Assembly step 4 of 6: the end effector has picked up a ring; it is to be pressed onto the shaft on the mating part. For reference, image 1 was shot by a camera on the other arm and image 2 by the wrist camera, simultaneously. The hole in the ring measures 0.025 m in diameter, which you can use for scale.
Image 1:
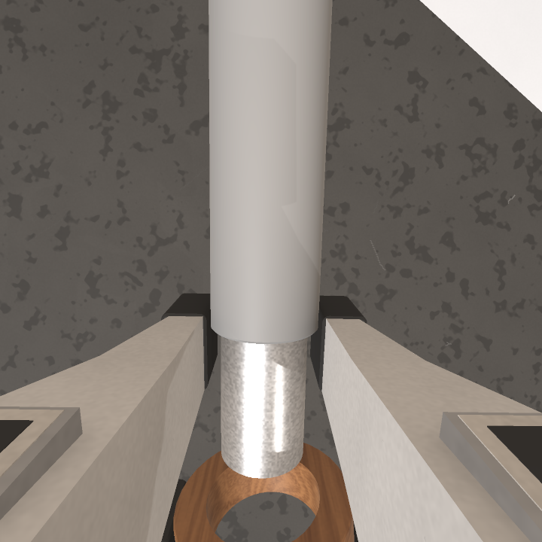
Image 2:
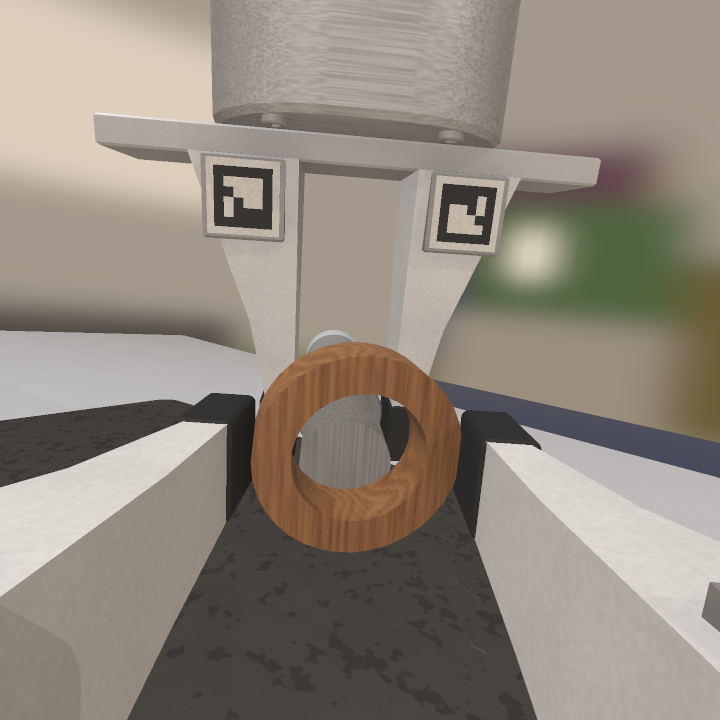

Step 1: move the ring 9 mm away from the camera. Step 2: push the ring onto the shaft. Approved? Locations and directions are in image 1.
No. Tilt the ring's back end 6° left, pivoting on its leading end. Then make that move, and push it straight on.
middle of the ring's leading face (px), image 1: [263, 494]
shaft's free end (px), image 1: [262, 447]
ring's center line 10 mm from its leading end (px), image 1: [266, 532]
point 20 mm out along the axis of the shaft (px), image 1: [260, 518]
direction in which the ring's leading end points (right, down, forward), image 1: [-0.08, -0.98, -0.18]
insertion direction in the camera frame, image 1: [0.02, -0.99, -0.15]
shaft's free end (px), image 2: [345, 464]
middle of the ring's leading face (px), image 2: [350, 434]
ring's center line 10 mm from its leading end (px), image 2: [359, 456]
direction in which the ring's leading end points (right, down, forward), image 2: [-0.18, -0.25, 0.95]
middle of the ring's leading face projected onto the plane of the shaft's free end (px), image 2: [349, 425]
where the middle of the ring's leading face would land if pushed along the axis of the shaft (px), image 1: [263, 475]
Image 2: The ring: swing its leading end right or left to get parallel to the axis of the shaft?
right
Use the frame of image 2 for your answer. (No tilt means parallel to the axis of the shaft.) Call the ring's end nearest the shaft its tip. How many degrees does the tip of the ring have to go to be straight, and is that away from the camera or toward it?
3°, away from the camera
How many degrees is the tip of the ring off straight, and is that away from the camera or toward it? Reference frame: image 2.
3°, toward the camera
